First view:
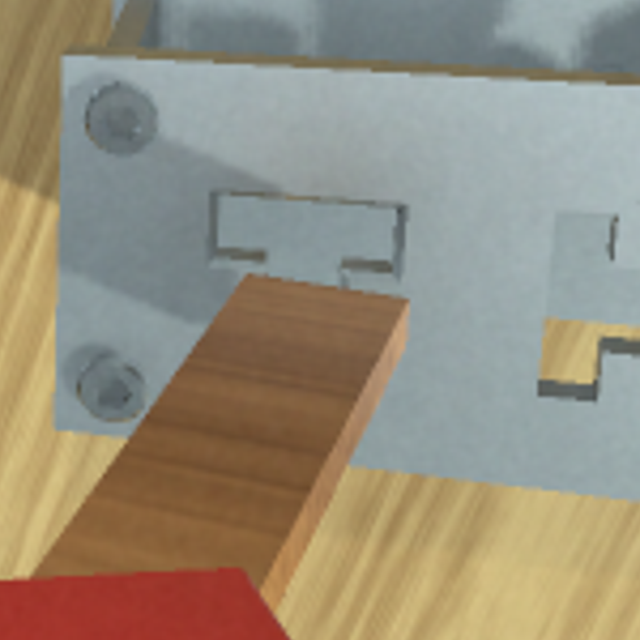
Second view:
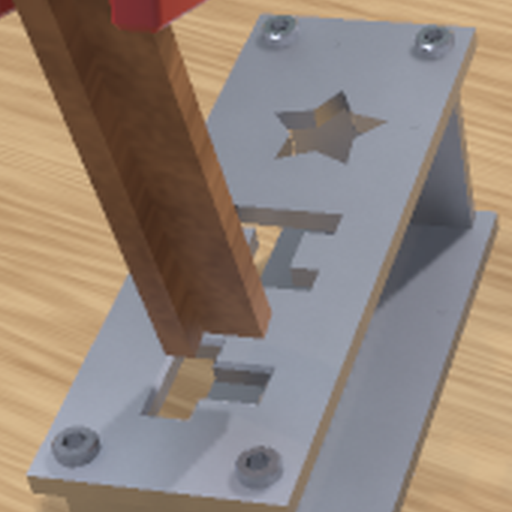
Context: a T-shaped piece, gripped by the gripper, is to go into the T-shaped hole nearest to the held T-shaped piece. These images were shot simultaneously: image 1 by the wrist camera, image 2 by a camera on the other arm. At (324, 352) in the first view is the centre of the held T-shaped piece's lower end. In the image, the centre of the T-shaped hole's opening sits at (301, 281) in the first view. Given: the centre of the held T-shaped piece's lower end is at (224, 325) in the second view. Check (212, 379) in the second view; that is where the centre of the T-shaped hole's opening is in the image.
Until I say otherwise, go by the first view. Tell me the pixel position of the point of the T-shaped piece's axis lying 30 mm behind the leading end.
(235, 507)
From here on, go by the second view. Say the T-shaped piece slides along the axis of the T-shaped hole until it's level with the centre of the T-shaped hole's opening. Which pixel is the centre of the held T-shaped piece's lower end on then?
(235, 370)
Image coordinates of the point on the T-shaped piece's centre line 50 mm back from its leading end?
(130, 79)
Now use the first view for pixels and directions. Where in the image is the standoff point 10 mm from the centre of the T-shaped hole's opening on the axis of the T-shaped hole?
(297, 325)
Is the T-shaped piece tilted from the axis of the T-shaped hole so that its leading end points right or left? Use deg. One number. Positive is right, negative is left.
+10
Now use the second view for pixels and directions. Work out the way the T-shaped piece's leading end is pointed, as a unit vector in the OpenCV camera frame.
[0.13, 0.55, 0.82]
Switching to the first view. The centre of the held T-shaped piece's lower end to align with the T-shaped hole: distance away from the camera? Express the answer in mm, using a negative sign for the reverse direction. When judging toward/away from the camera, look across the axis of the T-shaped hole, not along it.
-2.7
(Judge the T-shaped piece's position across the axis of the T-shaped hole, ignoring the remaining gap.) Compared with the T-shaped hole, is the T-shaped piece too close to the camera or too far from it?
Too far
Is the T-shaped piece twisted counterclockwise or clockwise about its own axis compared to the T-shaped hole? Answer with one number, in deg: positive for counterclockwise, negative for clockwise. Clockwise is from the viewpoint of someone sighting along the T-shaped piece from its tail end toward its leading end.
0
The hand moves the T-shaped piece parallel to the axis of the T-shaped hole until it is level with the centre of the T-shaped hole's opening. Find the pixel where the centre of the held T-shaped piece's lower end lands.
(326, 312)
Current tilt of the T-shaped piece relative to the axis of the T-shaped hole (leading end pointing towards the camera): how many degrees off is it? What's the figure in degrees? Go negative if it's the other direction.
0
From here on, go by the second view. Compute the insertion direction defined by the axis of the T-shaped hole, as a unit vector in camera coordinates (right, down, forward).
[0.09, 0.69, 0.71]
